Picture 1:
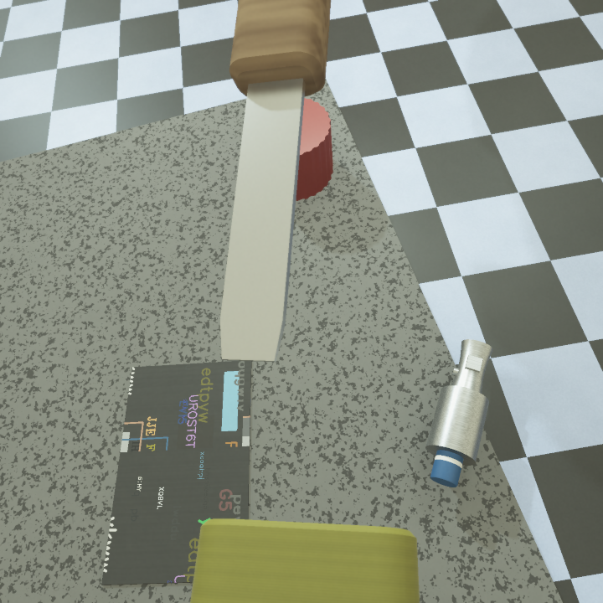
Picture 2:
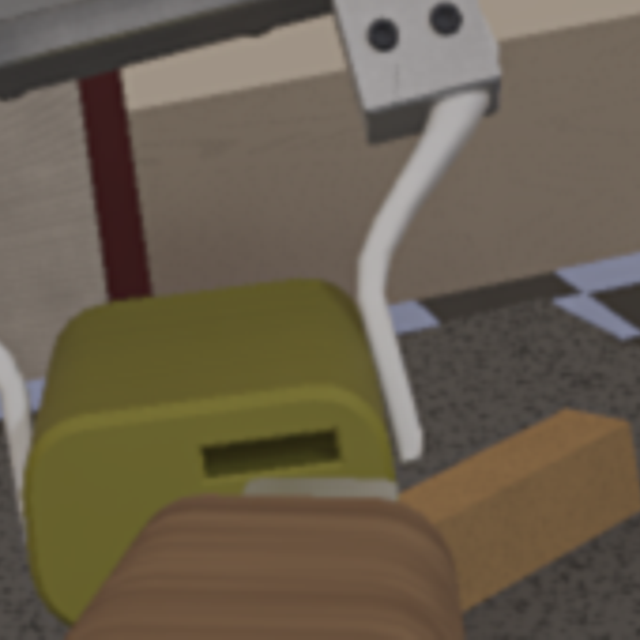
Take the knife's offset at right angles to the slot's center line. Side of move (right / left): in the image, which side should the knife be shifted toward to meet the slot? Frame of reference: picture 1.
Right

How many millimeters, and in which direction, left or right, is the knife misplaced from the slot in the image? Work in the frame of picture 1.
6.8 mm, left

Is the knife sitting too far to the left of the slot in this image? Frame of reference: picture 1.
Yes

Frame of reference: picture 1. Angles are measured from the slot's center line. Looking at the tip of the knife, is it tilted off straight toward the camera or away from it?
Away

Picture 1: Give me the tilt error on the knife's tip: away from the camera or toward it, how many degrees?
Away from the camera, 13°

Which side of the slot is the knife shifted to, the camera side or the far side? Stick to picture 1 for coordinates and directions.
The camera side, 5.5 mm.
